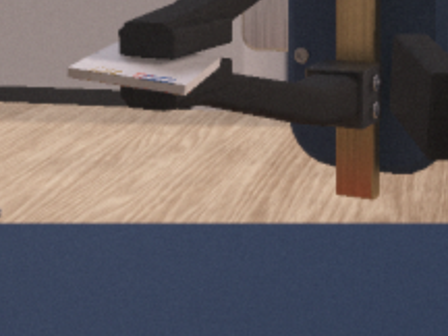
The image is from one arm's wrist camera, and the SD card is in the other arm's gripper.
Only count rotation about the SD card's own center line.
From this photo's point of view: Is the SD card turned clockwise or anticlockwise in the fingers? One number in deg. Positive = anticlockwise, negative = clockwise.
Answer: -7

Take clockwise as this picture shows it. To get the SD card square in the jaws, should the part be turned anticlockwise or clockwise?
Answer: Anticlockwise

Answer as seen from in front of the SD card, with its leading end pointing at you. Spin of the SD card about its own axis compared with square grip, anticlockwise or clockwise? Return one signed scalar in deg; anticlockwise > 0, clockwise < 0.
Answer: -7

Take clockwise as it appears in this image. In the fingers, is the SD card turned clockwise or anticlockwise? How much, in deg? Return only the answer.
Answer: Clockwise, 7 deg
